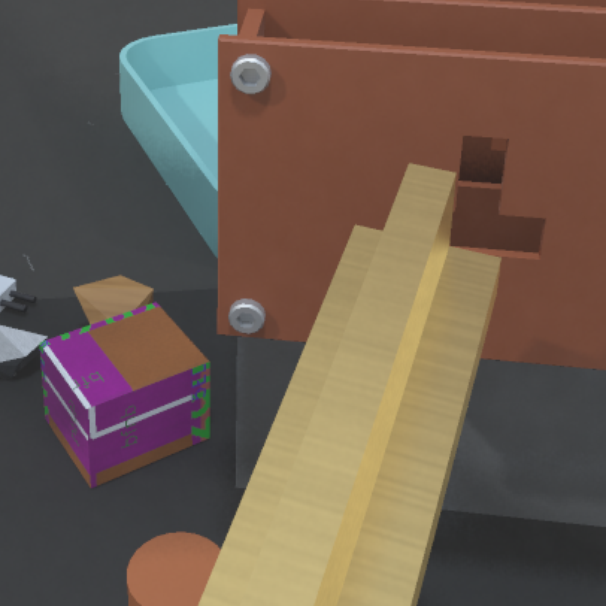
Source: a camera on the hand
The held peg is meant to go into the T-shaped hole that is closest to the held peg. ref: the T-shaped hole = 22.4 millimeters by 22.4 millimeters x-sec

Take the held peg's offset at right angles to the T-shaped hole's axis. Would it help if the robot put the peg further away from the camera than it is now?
Yes

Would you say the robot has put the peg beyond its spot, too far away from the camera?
No

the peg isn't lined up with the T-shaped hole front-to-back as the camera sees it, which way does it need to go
back, away from the camera

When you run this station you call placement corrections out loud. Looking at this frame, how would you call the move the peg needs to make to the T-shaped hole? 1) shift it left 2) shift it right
2

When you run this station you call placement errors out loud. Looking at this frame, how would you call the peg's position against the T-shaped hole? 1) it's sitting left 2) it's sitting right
1

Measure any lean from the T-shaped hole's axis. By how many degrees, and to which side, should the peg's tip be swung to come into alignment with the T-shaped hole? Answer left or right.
14 degrees, left

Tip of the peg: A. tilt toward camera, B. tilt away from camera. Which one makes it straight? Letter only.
B

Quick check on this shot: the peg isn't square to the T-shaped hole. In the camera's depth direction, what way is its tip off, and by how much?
Toward the camera, 11°

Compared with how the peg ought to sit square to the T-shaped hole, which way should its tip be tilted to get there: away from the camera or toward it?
Away from the camera
